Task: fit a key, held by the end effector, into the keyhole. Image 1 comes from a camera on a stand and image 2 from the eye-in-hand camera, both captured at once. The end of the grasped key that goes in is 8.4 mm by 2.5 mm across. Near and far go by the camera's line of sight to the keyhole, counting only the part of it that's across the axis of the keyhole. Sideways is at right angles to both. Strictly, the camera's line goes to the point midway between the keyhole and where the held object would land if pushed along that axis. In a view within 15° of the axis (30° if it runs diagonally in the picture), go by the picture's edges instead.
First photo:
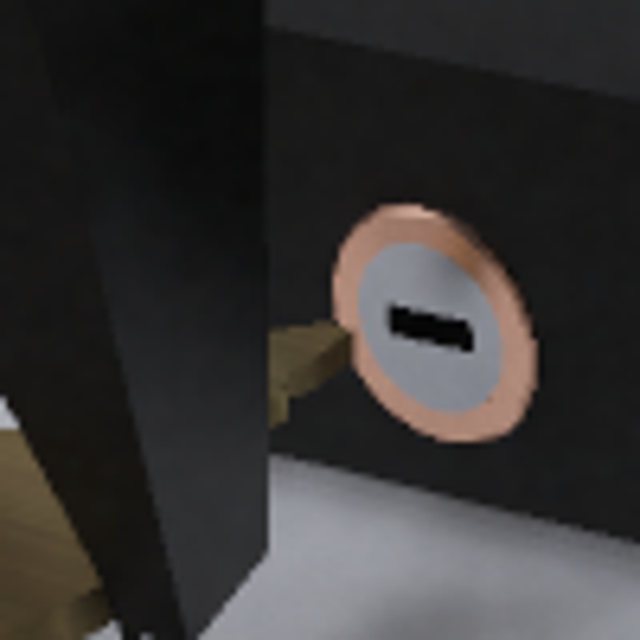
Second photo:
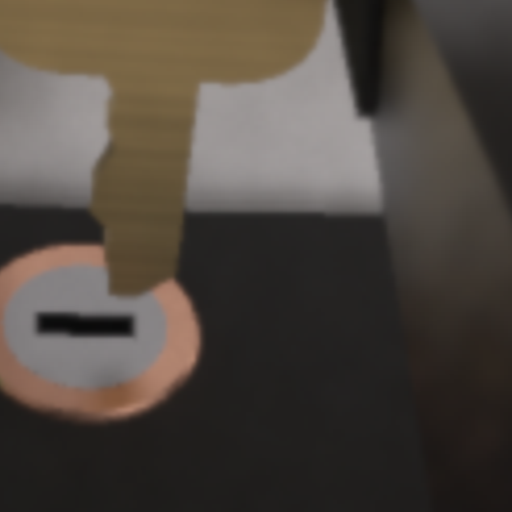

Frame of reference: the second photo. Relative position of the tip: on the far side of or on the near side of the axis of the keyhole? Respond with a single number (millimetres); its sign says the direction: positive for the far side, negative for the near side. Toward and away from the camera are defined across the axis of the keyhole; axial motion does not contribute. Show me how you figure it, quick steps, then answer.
The second photo: tip at [122, 286], keyhole at [85, 325]
The first photo: tip at [342, 340], keyhole at [430, 328]
Let g be the gap along the axis, d the offset away from the second photo's camera, and s the offset to the right in the second photo
s ≈ 2.9 mm
In the second photo it looks 3.7 mm out along the axis: 0.63 g + 0.77 d - 0.01 s = 3.7
In the first photo it looks -2.7 mm across the axis (down is positive): 0.79 d - 0.62 s = -2.7
Solving: g = 7.3 mm, d = -1.1 mm
So: -1.1

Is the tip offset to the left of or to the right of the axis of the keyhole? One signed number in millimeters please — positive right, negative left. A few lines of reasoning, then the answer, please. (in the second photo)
Tip at [122, 286], keyhole at [85, 325]
Gap along the axis ≈ 7.3 mm
Pushed straight in, it lands at [117, 338]
Its miss has a component of 33.1 px right
Scale that way ≈ 11.5 px/mm
Offset = 33.1 / 11.5 = 2.9 mm
So: +2.9

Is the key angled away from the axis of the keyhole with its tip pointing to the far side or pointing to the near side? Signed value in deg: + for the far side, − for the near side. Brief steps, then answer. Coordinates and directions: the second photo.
If it were straight, the key would be seen about 41° from end-on
It's seen about 41° from end-on
Its rear end leans 41 - 41 = 0°
So: 0
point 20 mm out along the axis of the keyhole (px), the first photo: [265, 428]
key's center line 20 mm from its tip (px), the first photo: [173, 442]
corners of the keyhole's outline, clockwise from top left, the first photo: [385, 302], [471, 322], [475, 353], [389, 334]
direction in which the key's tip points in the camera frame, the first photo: [0.56, -0.36, 0.75]
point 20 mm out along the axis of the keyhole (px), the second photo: [98, 171]
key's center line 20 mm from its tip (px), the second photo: [139, 121]
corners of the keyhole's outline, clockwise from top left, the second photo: [36, 311], [134, 315], [134, 338], [35, 335]
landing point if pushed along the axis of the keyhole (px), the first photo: [400, 305]
